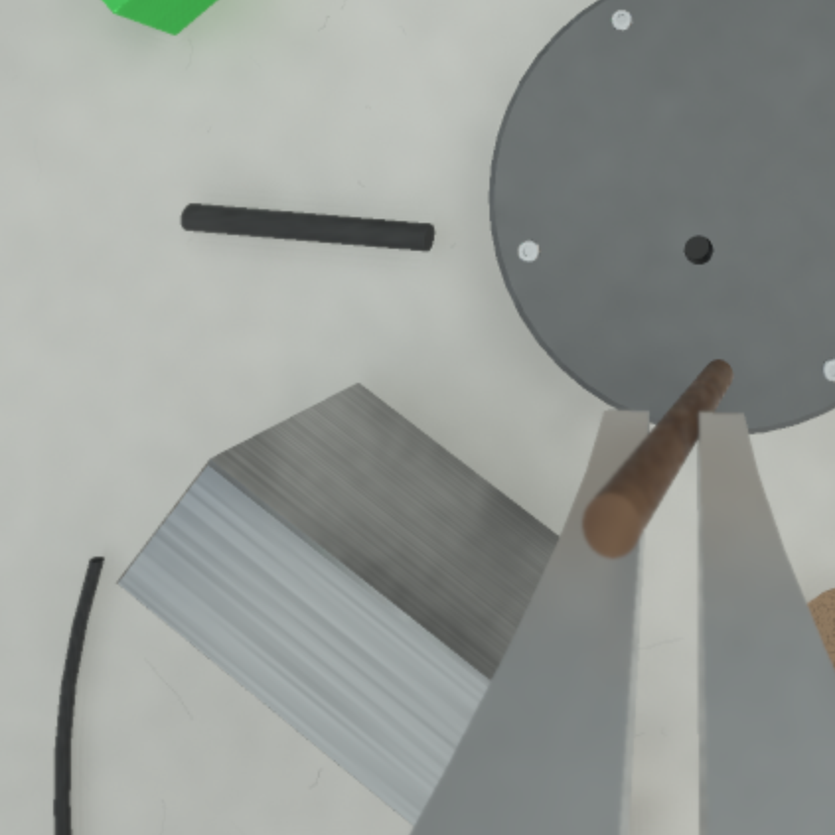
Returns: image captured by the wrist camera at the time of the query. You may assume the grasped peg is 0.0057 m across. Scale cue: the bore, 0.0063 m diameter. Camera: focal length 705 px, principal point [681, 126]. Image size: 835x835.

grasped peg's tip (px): [718, 374]
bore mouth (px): [698, 250]
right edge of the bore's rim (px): [713, 250]
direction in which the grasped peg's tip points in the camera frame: [0.19, 0.14, 0.97]
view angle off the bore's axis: 3.0°
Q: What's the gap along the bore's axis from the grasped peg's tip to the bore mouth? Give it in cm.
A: Hard to tell when looking along the axis: probably 0.00 to 1.70 cm. A look from the side would settle it.
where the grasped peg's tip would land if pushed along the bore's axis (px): [715, 361]
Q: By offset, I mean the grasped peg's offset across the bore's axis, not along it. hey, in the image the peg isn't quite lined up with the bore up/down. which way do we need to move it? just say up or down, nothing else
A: up
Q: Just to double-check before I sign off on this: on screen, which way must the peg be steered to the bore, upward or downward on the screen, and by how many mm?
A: Upward, 23.4 mm
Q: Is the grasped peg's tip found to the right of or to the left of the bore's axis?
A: right
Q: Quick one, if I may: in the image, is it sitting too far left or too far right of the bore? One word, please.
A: right
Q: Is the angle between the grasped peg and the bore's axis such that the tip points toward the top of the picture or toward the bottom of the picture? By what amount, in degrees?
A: 1.1° down
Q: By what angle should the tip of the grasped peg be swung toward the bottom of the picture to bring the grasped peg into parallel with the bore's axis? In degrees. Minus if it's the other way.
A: -1.1
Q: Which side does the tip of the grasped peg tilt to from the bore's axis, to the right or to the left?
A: right
